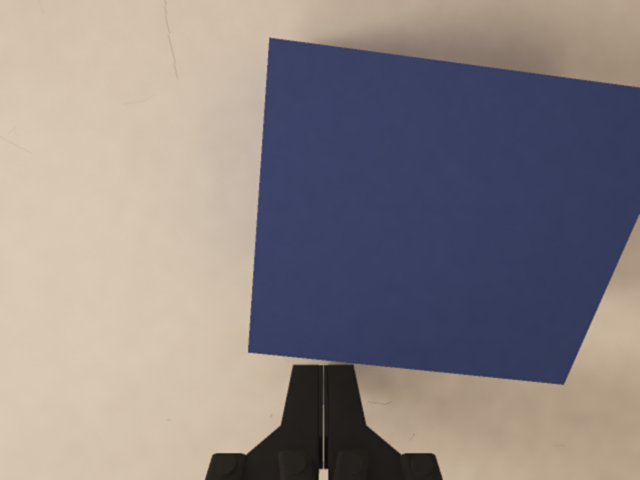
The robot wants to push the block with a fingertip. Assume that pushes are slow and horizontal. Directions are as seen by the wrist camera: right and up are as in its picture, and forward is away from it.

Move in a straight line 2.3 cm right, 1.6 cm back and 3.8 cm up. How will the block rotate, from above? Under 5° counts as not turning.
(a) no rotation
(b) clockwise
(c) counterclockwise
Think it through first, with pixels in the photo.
The push goes from (323, 382) to (418, 251).
In the photo, it goes mostly up.
The center of mass is at (418, 206). Projected to the push's height, it's at (409, 192).
The push's line passes right of the center of mass.
Pushing up, right of the center of mass, turns it counterclockwise.
Answer: c

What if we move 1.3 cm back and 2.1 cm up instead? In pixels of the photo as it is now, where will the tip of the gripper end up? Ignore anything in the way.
(323, 317)

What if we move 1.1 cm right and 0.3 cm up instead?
(360, 371)
